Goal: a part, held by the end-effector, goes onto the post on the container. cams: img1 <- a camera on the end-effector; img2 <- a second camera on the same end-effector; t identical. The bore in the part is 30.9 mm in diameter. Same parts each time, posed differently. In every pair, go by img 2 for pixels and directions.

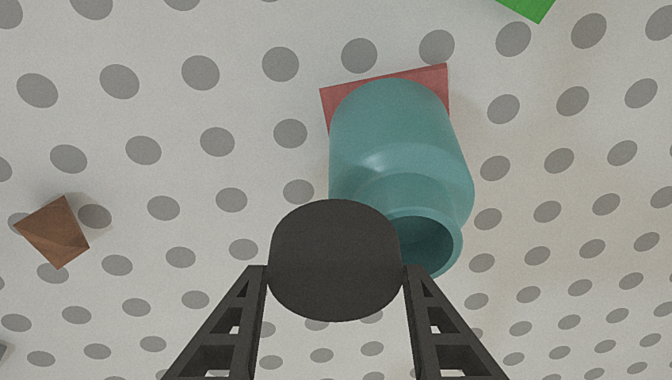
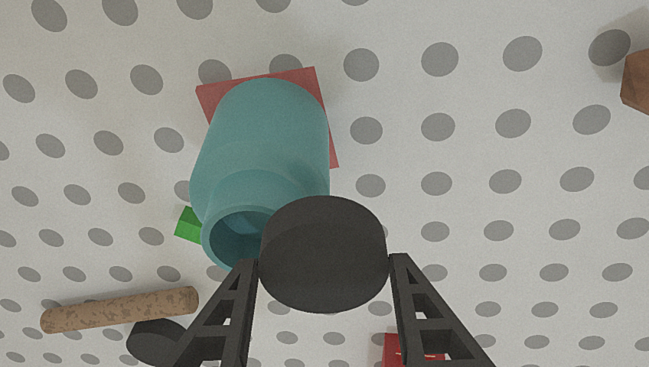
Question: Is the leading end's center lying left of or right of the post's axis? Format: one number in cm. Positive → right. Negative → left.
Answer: 2.0
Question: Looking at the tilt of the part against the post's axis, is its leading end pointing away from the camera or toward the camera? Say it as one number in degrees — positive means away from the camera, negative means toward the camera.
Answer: 0
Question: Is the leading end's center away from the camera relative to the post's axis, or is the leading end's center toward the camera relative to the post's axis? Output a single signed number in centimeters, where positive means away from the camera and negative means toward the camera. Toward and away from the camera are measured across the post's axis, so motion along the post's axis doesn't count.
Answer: -0.3

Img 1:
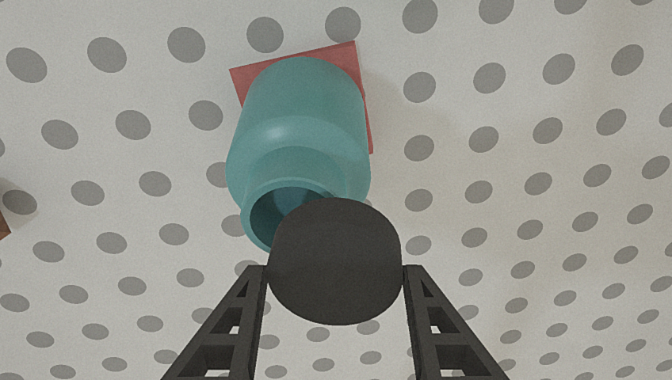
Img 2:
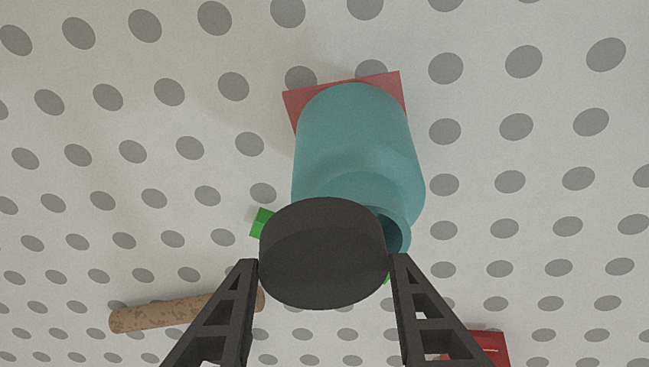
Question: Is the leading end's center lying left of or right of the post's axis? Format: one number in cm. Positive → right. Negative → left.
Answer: -1.2
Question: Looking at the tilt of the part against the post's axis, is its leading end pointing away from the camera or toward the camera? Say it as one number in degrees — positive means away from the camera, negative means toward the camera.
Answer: -5
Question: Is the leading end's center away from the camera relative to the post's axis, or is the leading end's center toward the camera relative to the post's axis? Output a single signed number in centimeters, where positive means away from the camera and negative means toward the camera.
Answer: -0.6

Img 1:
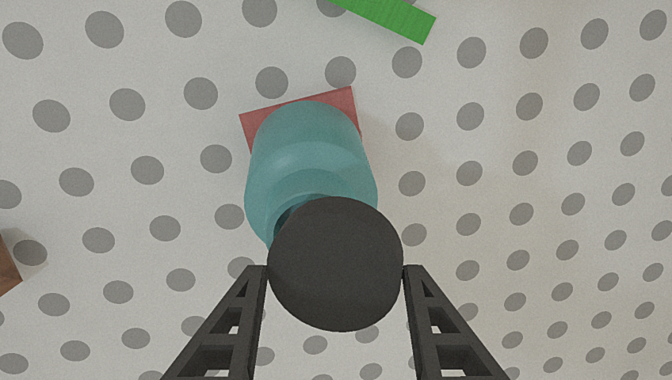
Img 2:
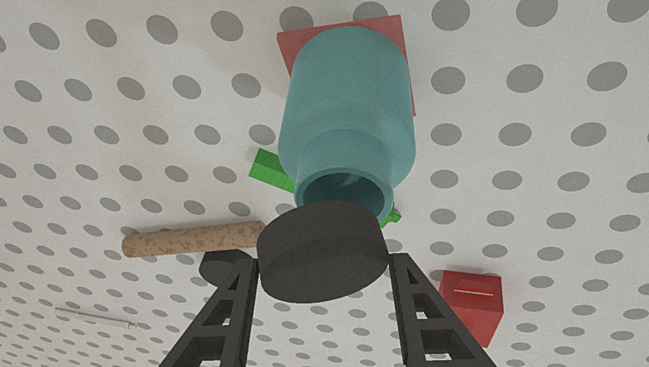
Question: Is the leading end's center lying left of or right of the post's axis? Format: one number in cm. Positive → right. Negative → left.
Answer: -0.6
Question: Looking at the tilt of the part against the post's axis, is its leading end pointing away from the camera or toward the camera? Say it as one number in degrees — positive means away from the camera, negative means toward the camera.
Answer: -4
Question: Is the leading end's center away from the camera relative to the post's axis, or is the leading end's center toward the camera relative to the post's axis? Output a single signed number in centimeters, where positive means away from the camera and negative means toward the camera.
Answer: 0.2

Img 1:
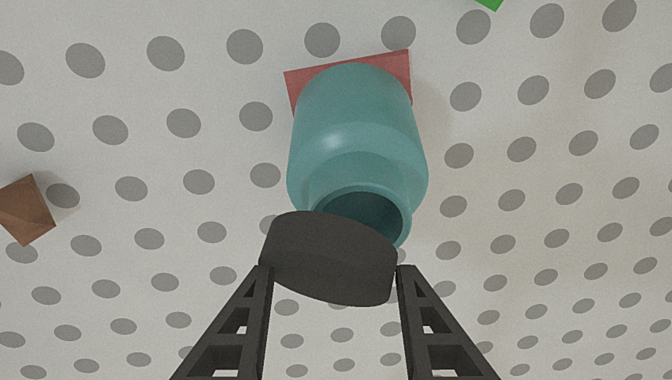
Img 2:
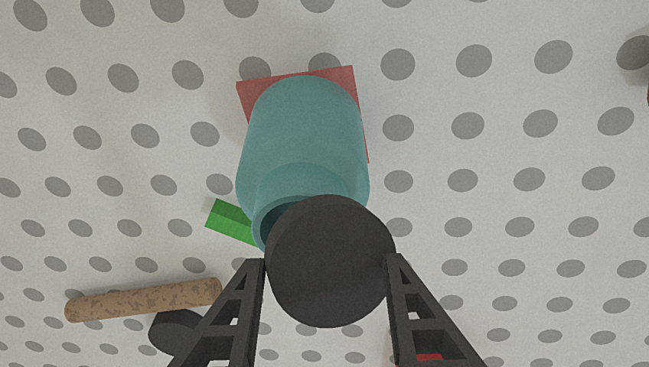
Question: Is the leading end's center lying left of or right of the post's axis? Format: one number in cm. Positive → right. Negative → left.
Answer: 0.7
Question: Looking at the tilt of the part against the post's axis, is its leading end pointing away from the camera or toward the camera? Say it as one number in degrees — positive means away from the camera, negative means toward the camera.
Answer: 25
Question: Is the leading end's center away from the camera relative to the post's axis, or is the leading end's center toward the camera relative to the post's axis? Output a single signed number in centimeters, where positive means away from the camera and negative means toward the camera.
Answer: 0.0

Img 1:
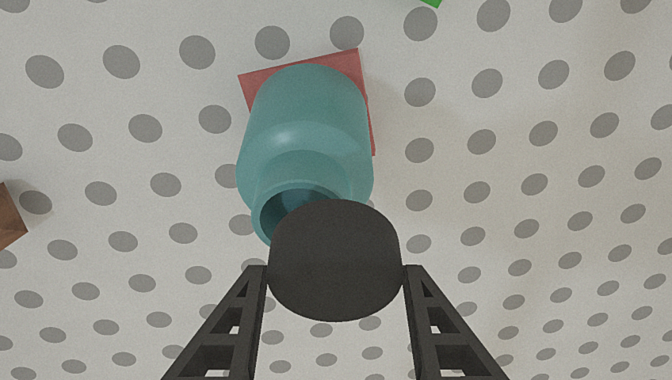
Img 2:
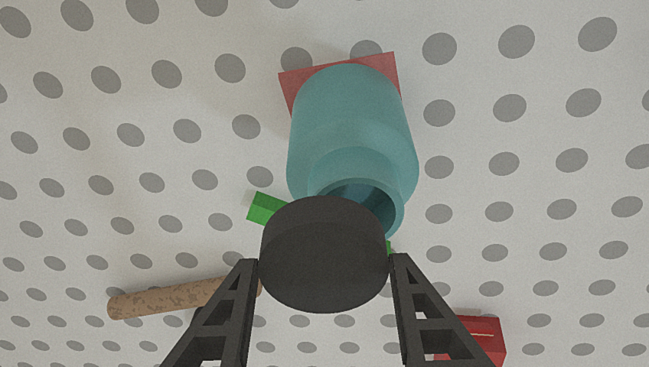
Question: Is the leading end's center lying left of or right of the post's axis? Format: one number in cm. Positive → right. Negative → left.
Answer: -1.0
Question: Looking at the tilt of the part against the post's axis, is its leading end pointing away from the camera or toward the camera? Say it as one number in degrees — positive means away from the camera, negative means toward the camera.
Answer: 0
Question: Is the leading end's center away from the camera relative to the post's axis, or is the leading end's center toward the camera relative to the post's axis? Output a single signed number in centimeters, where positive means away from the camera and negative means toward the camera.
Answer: 0.0

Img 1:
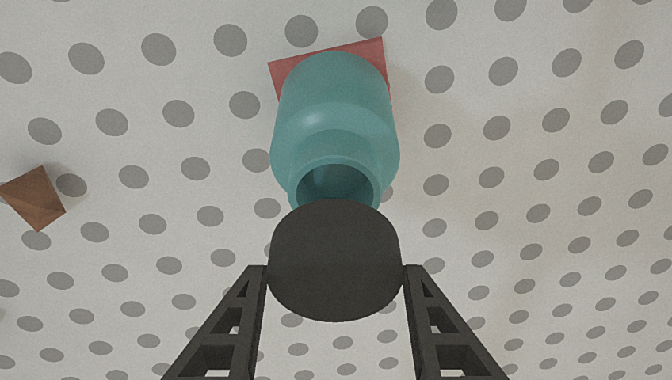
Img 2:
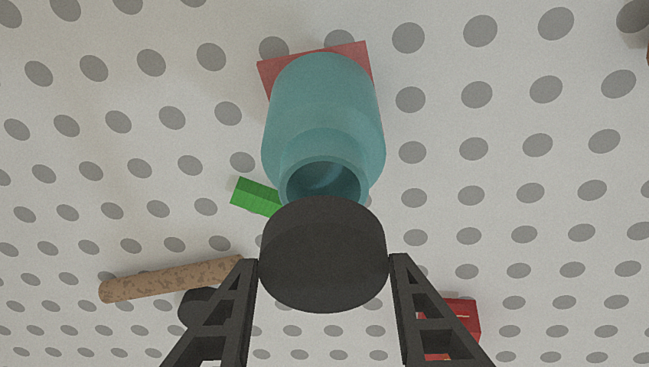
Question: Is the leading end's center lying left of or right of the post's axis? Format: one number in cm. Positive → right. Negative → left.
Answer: 0.0
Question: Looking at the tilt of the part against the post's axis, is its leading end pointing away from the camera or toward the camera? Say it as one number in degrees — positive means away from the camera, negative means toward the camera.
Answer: 0
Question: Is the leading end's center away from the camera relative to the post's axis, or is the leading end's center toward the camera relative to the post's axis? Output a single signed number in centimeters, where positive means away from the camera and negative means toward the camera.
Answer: 0.0
